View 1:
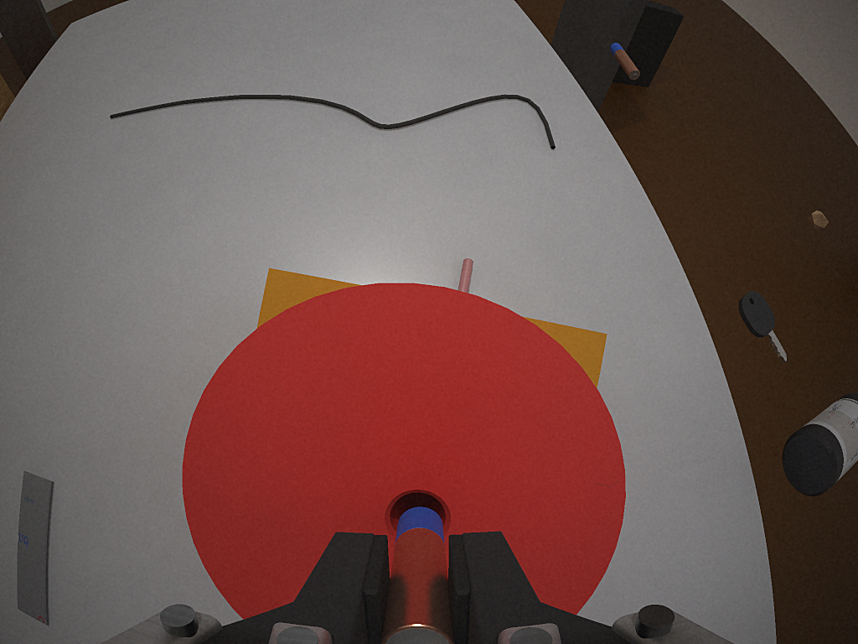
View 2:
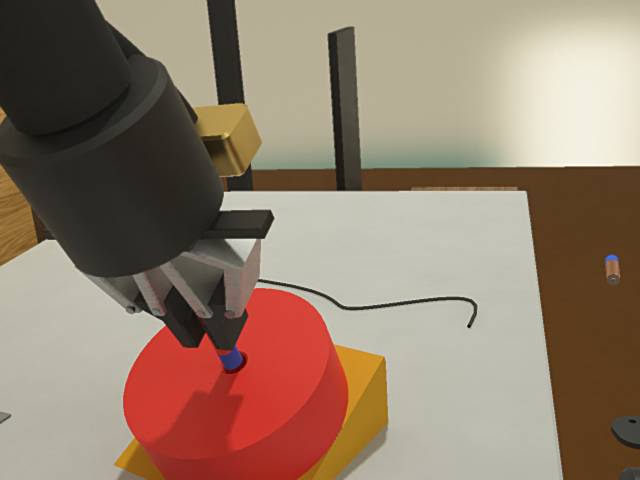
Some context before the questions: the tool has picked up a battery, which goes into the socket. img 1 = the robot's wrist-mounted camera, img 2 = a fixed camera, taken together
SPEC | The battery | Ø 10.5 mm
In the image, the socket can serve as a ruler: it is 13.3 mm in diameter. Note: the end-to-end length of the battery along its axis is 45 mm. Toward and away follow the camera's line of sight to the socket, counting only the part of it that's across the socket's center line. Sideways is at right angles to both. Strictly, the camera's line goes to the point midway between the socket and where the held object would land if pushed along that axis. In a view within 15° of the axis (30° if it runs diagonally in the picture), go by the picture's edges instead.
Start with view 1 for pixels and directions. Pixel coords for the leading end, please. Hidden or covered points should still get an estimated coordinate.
[420, 526]
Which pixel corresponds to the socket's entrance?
[417, 519]
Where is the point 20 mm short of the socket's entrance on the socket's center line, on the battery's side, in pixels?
[416, 561]
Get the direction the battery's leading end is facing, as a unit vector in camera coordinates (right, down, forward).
[0.00, 0.04, 1.00]
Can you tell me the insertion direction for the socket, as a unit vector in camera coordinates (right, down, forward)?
[0.00, 0.04, 1.00]
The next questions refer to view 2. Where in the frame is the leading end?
[233, 362]
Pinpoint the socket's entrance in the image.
[233, 362]
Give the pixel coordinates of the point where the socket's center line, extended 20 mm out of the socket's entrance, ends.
[220, 336]
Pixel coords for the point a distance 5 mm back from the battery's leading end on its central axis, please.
[229, 355]
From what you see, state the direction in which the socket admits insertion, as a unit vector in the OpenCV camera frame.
[0.27, 0.75, 0.60]
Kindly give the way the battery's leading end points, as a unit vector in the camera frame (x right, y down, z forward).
[0.27, 0.75, 0.60]
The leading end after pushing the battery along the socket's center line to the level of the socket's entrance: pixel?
[234, 364]
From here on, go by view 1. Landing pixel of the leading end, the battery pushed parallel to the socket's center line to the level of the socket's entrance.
[420, 523]
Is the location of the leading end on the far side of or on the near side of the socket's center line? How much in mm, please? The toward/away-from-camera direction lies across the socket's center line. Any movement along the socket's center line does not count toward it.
1.0 mm to the far side
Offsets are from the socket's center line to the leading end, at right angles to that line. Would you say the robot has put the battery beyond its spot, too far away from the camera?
Yes
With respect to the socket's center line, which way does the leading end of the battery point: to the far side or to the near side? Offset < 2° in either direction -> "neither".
neither
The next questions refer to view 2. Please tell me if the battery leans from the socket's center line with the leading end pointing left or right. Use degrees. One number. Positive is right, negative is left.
0
